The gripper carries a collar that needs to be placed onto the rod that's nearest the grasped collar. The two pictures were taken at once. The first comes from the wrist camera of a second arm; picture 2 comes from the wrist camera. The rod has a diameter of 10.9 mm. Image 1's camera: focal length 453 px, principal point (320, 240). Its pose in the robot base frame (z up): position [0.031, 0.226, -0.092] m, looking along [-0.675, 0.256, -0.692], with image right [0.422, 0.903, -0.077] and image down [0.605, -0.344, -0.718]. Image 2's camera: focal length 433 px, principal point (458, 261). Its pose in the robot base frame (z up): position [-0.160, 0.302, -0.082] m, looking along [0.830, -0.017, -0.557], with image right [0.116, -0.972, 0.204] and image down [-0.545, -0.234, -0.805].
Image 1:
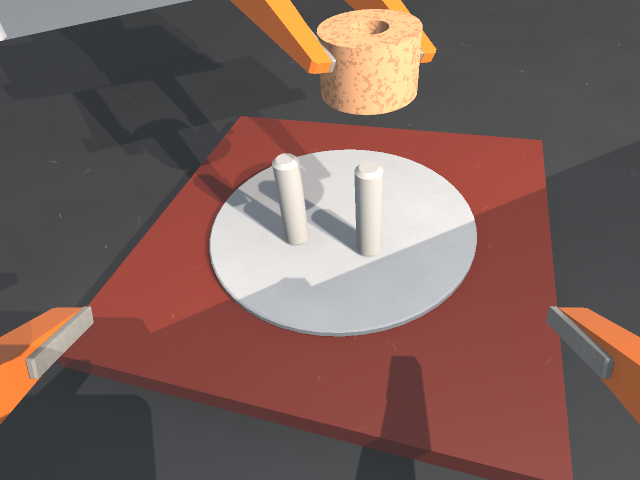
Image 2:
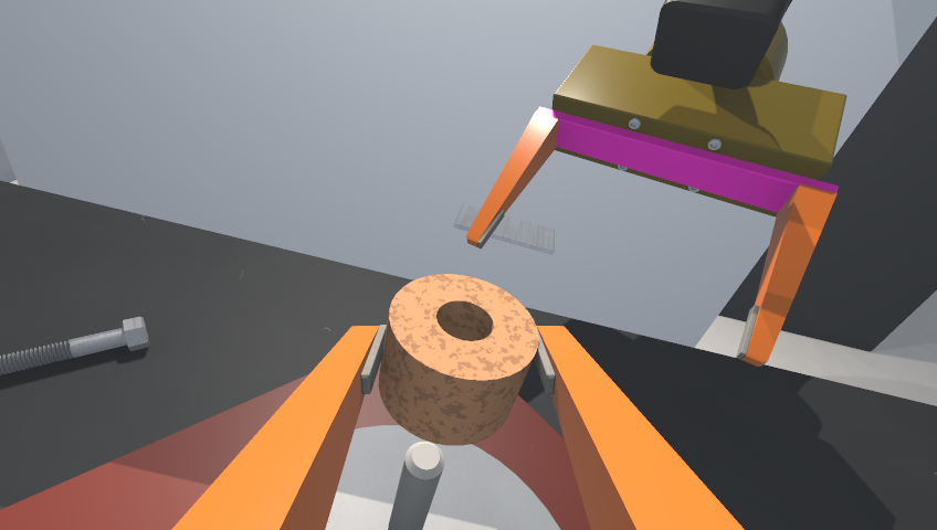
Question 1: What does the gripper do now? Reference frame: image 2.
It's lined up and straight, so guide it straight on.
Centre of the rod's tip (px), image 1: (368, 167)
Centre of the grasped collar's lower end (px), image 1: (368, 91)
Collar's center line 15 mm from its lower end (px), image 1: (368, 45)
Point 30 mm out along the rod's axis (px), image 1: (368, 91)
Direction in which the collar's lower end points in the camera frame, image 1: [0.07, 0.71, 0.70]
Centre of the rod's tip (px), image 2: (426, 456)
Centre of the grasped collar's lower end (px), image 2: (446, 384)
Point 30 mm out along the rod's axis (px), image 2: (447, 384)
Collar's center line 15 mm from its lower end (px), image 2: (459, 338)
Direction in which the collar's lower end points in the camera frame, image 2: [-0.20, 0.81, 0.55]
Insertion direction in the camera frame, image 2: [-0.20, 0.81, 0.56]
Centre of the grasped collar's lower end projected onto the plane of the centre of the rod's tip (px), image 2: (425, 456)
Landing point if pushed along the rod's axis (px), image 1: (369, 167)

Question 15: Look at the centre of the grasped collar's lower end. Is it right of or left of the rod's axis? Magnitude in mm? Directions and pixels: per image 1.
0.1 mm right
